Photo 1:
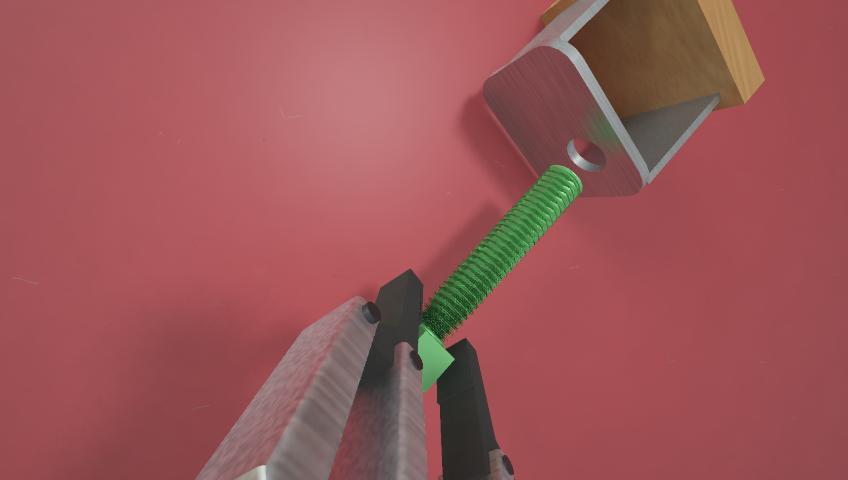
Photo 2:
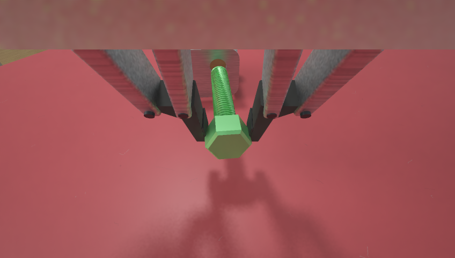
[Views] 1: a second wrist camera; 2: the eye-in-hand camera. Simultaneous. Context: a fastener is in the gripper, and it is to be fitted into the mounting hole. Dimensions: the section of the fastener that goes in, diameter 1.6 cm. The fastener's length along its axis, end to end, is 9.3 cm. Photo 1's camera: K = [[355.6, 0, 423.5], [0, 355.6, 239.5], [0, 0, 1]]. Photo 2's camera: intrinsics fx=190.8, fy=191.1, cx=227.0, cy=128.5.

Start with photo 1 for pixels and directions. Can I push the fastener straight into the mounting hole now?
Yes. It's lined up and straight, so slide it straight in.
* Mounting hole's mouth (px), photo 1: (586, 155)
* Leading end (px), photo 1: (565, 179)
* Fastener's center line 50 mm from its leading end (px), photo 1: (479, 273)
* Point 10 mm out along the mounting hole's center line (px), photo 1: (570, 172)
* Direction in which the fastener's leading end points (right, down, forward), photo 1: [0.68, -0.71, 0.17]
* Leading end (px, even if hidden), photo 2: (219, 73)
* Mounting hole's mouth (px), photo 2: (218, 67)
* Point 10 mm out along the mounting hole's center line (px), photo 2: (218, 71)
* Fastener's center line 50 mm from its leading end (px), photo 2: (223, 104)
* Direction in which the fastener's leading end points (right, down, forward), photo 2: [-0.10, -0.69, 0.72]
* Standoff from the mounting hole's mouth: 13.5 mm
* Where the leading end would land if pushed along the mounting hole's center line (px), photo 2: (218, 67)
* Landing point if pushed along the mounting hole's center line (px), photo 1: (586, 156)
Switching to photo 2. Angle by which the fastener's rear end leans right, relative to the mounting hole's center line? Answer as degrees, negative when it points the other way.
0
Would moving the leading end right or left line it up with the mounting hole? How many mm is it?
Left, 0.3 mm
